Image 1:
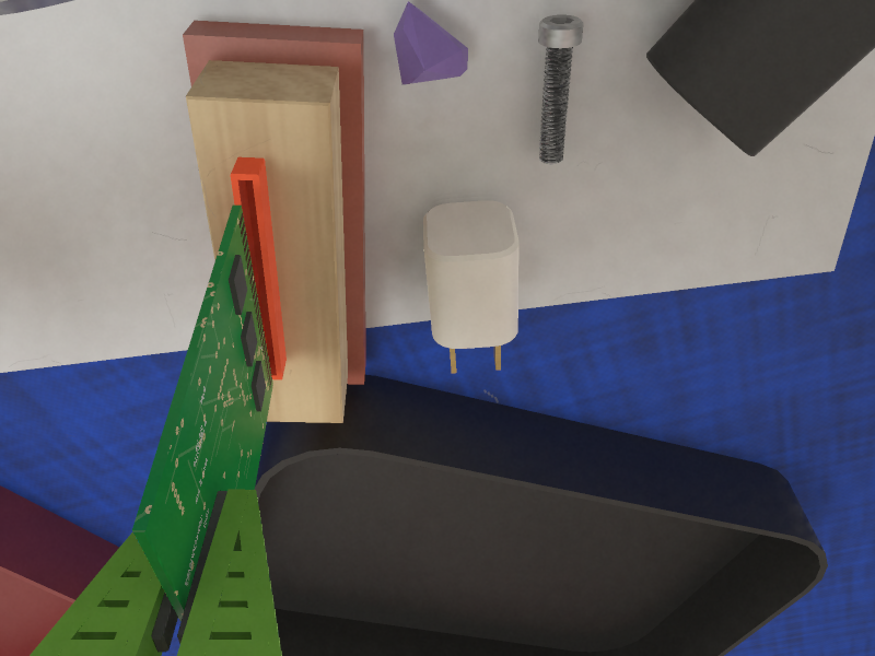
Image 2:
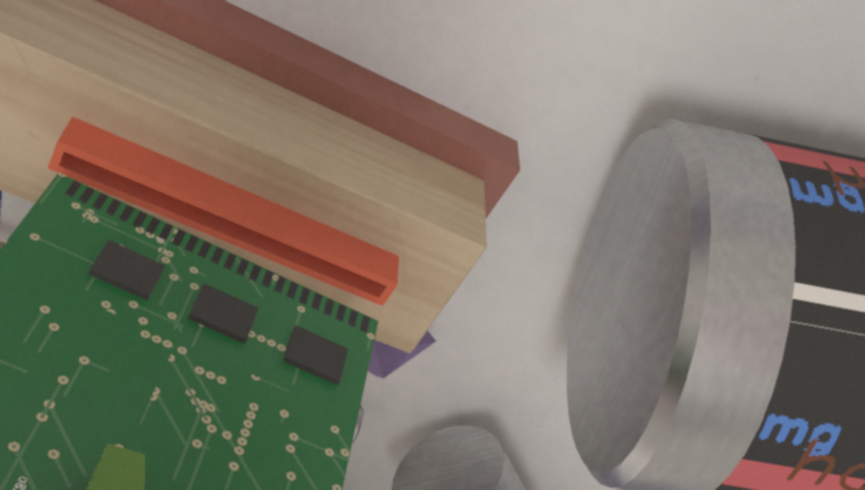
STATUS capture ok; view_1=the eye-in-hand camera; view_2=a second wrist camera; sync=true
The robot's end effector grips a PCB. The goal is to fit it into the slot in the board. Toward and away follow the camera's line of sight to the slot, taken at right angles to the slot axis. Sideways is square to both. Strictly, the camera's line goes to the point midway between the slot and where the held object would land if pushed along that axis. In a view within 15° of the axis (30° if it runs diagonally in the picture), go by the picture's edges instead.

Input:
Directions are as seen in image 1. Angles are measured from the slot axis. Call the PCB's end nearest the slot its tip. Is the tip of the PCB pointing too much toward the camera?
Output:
Yes
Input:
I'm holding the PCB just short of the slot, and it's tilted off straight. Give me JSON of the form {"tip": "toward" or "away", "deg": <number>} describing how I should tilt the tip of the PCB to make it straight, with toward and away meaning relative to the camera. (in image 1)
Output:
{"tip": "away", "deg": 5}
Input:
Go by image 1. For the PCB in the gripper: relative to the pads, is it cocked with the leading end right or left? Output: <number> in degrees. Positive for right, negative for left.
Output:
-1
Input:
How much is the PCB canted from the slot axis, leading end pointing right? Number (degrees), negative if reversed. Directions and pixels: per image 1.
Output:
-2
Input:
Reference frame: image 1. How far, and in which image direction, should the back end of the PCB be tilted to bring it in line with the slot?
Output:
2° to the left
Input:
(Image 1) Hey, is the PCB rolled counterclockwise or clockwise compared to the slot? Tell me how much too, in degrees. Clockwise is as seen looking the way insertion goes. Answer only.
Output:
1 deg counterclockwise
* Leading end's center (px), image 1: (255, 305)
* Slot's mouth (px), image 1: (259, 289)
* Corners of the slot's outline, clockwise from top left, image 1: (237, 180), (252, 180), (276, 375), (265, 375)
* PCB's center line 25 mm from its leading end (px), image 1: (234, 397)
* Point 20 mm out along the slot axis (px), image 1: (242, 350)
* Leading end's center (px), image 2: (222, 252)
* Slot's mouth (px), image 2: (229, 228)
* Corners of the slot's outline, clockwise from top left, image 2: (63, 151), (387, 286), (379, 297), (58, 165)
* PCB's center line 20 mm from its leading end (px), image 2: (182, 340)
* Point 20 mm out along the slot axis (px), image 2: (204, 315)
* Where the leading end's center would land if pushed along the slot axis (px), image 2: (229, 229)
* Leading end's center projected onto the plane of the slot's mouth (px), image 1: (260, 289)
